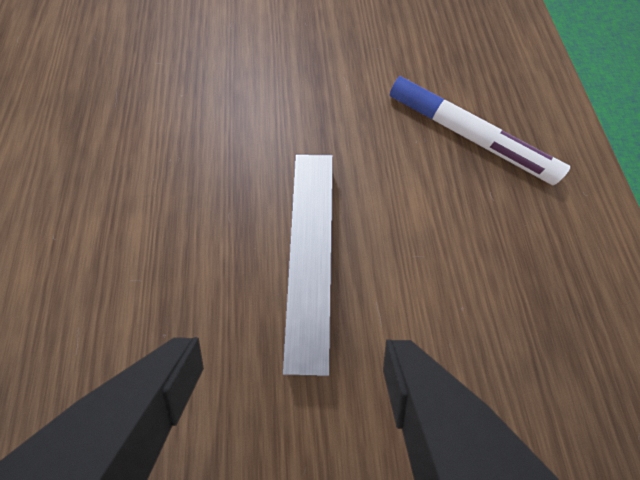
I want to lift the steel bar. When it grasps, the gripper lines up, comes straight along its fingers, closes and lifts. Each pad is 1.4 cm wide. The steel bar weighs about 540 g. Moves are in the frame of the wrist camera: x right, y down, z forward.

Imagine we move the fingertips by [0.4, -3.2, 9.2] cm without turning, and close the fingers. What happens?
It's held firmly, and lifts cleanly.

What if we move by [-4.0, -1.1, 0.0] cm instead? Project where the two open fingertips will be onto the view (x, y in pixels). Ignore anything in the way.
[89, 322] and [271, 324]
